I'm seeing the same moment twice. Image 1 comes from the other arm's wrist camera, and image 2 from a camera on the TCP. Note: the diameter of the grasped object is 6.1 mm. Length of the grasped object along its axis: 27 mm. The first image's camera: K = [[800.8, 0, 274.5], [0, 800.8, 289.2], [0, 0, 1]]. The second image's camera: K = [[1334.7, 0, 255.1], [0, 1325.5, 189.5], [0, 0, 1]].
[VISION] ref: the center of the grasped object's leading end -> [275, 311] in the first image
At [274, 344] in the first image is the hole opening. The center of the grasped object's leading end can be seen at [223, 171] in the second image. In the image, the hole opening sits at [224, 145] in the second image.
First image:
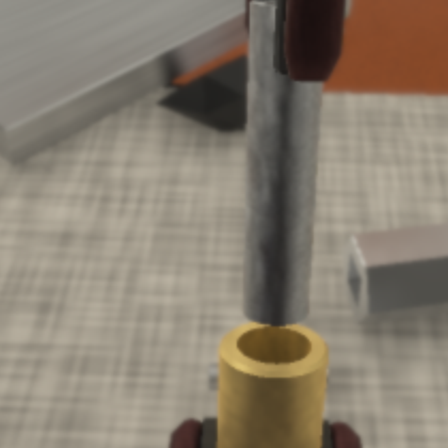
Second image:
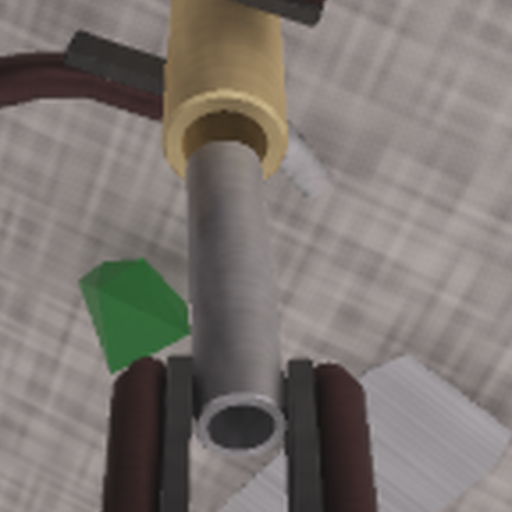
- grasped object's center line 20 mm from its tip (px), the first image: [285, 89]
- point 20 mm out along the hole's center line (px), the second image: [224, 315]
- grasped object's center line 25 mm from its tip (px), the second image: [239, 406]
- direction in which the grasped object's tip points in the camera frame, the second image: [-0.06, -0.62, 0.78]
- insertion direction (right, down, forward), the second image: [-0.02, -0.62, 0.78]
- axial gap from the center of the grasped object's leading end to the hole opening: 3.6 mm
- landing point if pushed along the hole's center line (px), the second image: [223, 144]
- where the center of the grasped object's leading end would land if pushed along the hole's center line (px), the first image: [273, 345]

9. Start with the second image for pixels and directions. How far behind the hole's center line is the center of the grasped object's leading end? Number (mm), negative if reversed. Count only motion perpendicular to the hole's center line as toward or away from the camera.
-0.1

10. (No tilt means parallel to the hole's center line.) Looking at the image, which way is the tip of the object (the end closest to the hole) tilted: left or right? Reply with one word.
left

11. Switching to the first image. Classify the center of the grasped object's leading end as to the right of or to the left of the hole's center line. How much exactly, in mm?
left, 0.1 mm
